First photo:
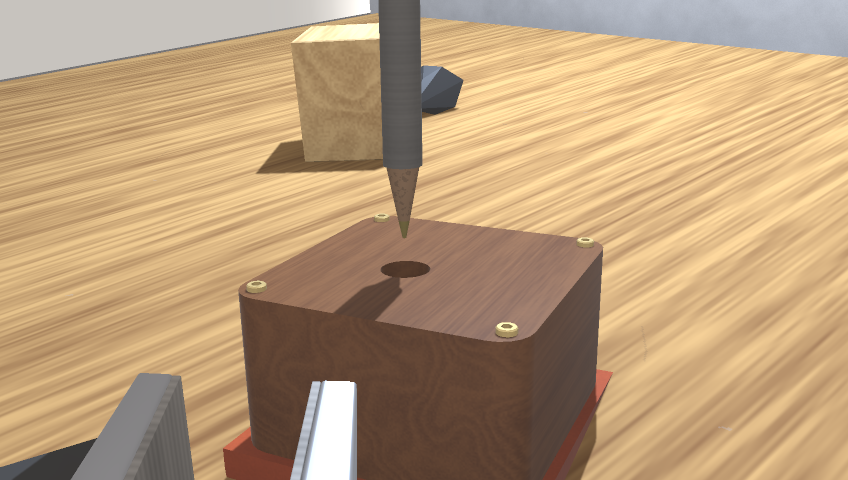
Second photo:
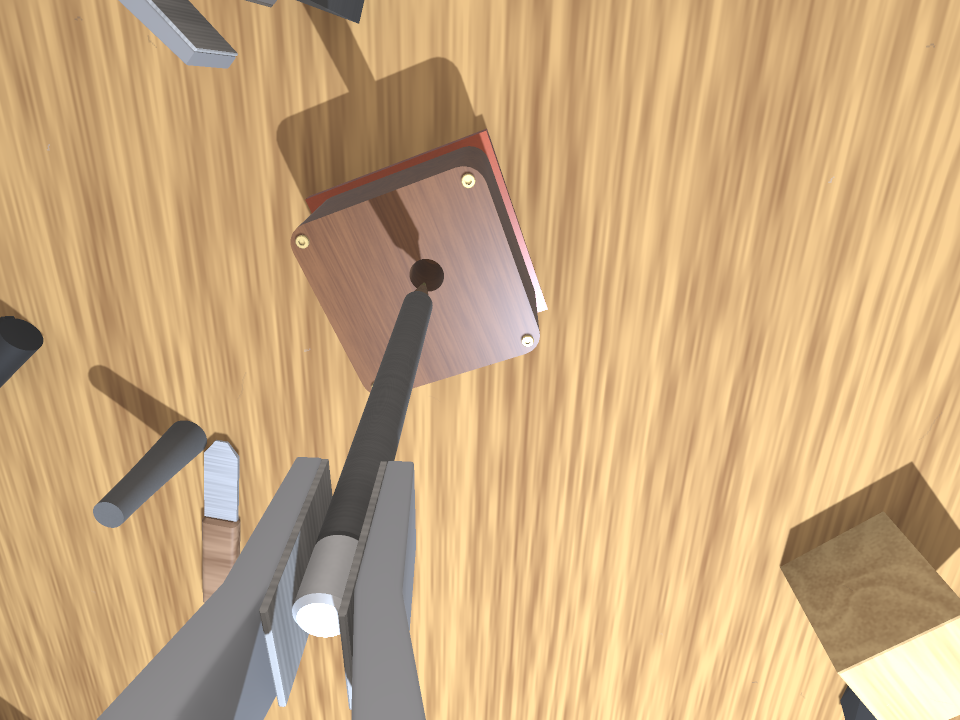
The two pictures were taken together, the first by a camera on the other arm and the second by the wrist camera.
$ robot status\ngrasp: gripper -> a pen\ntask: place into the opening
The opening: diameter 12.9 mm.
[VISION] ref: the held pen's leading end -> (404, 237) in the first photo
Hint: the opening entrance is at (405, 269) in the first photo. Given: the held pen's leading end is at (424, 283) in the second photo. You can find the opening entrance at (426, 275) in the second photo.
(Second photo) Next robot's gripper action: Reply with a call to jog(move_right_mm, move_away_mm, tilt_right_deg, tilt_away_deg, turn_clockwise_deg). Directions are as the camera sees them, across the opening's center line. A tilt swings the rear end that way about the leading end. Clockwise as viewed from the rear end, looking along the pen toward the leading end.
jog(-0.1, 0.0, 0, 0, 0)
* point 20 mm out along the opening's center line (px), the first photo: (403, 193)
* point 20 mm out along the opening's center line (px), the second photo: (420, 296)
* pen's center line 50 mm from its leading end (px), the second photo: (404, 348)
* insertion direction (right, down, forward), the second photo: [0.03, -0.47, 0.88]
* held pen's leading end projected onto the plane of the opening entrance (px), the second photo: (427, 275)
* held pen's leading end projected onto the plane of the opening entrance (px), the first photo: (405, 269)
